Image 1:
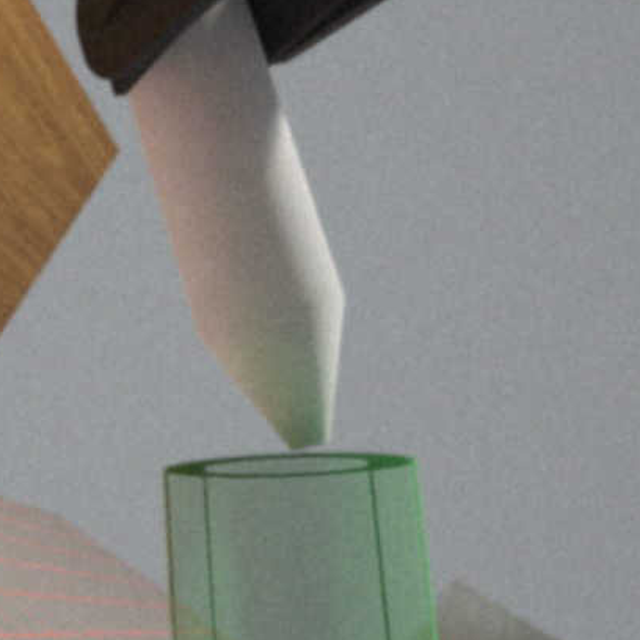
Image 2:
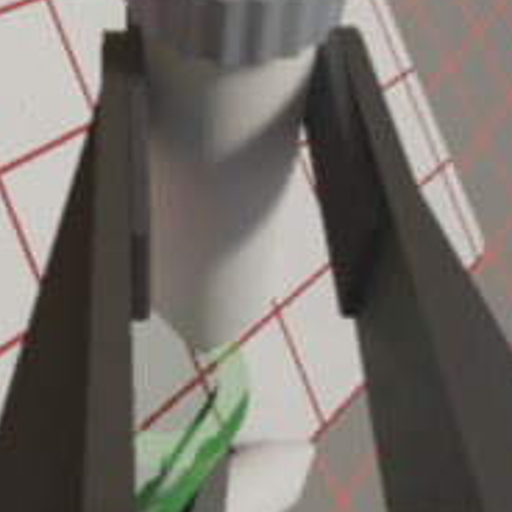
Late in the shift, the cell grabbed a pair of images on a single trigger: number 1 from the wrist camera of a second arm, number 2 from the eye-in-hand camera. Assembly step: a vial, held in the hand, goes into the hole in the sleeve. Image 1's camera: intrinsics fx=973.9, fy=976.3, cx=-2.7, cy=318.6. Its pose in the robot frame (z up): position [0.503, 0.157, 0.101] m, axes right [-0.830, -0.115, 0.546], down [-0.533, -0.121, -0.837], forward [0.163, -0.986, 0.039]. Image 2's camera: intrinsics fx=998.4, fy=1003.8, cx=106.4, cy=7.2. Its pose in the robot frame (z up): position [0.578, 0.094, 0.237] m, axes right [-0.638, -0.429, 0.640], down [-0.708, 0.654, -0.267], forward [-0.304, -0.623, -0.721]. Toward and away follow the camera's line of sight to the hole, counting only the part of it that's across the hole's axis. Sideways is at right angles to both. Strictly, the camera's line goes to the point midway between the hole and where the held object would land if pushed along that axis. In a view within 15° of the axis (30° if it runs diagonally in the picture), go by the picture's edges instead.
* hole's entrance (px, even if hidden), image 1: [285, 466]
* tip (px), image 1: [310, 446]
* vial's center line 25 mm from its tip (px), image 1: [255, 271]
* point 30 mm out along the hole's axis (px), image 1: [266, 242]
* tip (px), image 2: [203, 339]
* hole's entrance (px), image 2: [157, 368]
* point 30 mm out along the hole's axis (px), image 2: [210, 270]
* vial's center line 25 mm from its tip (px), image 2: [210, 251]
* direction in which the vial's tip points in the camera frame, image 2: [0.02, 0.73, 0.68]
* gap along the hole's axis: 3.2 mm
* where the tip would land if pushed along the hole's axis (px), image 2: [197, 348]
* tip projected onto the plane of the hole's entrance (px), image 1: [312, 470]
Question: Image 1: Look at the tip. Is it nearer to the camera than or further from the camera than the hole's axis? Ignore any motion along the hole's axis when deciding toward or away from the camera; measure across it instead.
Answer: further
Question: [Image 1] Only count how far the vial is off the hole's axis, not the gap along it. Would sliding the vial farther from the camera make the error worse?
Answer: Yes
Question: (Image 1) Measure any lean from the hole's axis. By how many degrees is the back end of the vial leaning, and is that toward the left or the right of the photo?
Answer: 12°, toward the left.
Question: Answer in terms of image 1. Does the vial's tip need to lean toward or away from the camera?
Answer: It needs to lean toward the camera.
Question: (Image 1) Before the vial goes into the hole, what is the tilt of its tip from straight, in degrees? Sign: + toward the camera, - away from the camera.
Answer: -7°
